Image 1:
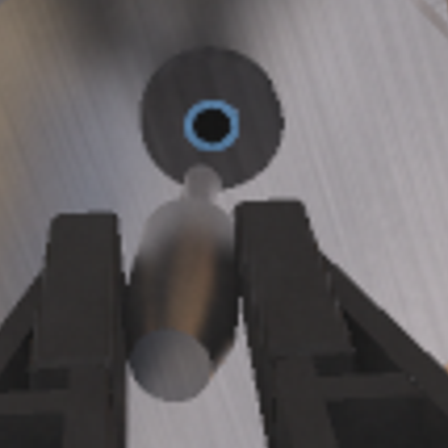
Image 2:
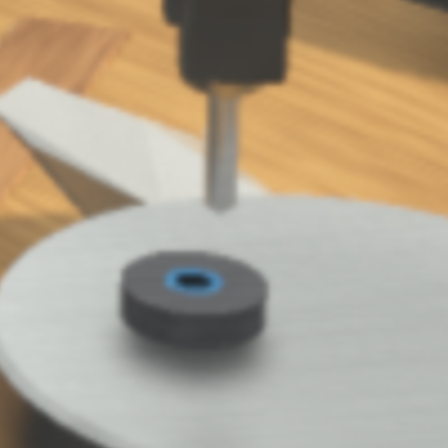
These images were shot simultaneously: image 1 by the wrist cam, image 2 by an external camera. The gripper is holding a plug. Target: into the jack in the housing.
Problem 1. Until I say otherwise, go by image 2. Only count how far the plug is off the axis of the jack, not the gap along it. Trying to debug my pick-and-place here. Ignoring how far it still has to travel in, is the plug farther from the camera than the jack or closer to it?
Closer

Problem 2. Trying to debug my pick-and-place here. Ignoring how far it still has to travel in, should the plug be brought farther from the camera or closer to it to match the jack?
Farther

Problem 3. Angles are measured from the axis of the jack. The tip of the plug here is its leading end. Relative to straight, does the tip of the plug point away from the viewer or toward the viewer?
away

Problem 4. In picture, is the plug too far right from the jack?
Yes
